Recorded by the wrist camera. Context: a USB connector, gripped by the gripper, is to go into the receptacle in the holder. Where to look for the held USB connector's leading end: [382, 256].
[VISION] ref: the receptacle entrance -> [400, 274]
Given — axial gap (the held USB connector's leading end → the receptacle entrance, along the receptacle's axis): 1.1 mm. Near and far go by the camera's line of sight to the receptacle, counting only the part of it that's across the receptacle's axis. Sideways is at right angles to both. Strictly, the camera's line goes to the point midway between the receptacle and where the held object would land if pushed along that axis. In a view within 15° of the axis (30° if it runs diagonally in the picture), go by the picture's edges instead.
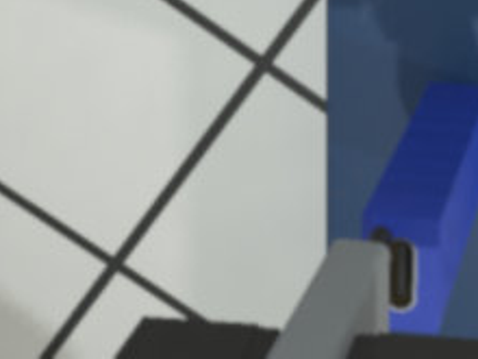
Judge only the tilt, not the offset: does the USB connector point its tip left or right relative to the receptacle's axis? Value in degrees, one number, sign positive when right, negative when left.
1
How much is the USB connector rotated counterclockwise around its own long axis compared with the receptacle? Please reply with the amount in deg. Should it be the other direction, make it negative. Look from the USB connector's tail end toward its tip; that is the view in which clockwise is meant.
0
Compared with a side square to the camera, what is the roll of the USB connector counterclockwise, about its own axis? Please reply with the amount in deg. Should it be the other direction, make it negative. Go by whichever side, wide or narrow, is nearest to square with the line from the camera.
22
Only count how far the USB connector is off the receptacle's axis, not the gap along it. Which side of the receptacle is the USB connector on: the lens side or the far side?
the lens side
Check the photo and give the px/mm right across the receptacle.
8.6
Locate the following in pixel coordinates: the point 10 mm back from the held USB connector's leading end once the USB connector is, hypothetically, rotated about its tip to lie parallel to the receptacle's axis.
[354, 318]
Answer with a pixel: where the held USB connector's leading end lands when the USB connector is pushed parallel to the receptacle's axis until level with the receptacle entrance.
[385, 250]
